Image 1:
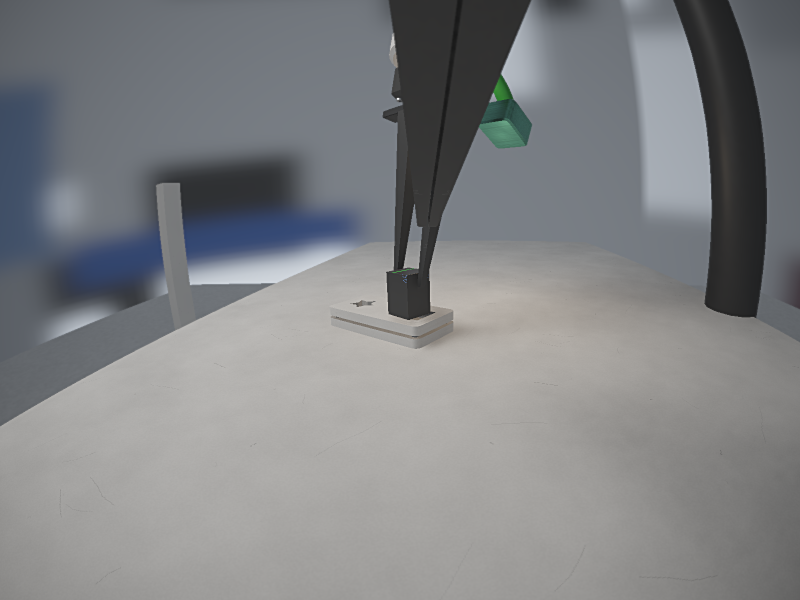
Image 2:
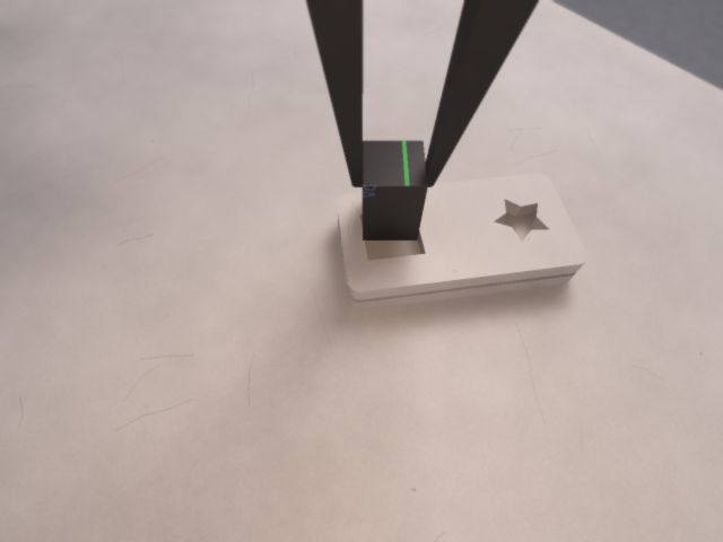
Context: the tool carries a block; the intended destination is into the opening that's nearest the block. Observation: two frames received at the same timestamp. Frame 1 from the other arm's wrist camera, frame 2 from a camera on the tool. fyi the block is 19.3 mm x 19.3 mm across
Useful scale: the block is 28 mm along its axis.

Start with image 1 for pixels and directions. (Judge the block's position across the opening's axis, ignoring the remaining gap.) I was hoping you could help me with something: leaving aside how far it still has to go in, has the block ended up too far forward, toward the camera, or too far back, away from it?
forward
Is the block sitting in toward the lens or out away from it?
in
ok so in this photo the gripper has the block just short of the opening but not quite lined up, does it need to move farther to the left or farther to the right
farther to the right
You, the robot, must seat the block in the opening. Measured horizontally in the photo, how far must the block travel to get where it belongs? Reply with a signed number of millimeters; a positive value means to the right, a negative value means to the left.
+3.4 mm
